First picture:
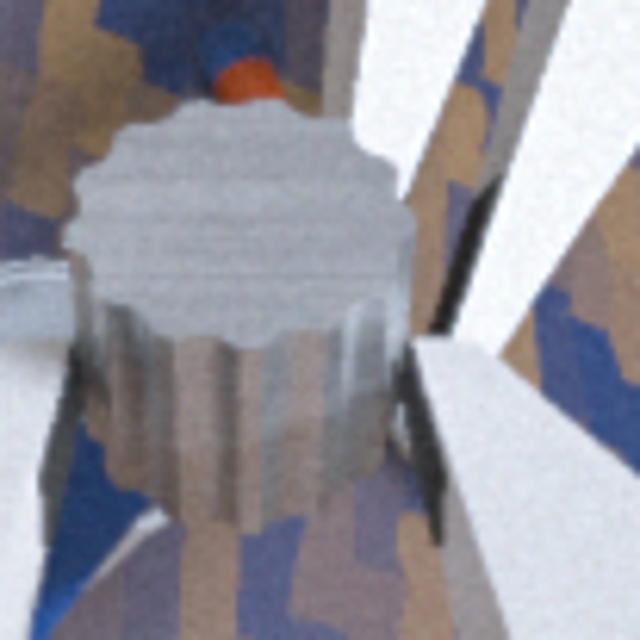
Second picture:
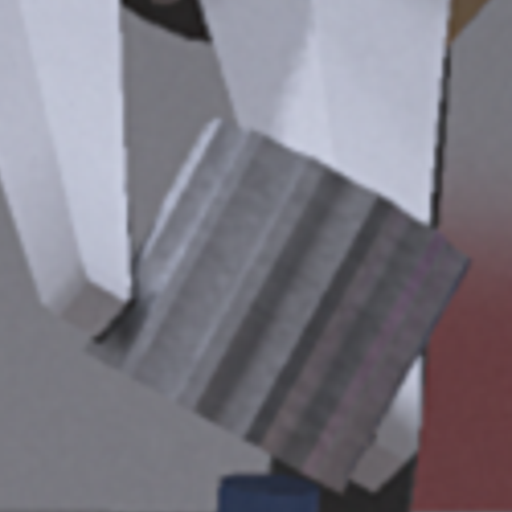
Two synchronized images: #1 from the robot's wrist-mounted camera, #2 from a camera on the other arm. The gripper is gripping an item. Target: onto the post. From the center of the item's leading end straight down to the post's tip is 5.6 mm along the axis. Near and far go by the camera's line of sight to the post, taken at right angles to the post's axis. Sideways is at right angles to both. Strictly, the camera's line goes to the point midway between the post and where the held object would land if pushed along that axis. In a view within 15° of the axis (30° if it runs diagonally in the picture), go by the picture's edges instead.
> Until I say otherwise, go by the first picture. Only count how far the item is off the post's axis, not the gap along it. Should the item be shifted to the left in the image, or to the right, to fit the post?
It should be shifted to the left.

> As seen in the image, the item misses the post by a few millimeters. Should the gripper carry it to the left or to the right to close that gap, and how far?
To the left, 5.2 mm

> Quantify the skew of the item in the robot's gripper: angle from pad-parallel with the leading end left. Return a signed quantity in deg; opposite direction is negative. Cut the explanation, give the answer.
0

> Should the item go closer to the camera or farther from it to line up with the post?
Closer

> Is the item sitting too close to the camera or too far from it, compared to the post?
Too far

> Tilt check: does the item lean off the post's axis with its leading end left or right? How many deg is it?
23 degrees right
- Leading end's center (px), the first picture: (241, 404)
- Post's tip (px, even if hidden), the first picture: (142, 428)
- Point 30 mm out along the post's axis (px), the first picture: (311, 199)
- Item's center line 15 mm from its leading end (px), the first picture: (240, 279)
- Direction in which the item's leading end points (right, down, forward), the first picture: [0.00, 0.66, 0.75]
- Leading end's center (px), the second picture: (212, 422)
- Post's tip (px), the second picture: (268, 484)
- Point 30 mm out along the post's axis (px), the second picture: (304, 133)
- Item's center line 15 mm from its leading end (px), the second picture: (299, 266)
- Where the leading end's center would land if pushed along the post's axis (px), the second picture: (206, 486)
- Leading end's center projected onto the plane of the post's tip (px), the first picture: (211, 441)

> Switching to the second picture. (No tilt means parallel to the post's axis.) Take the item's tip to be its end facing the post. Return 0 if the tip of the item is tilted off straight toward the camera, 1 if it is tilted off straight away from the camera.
0
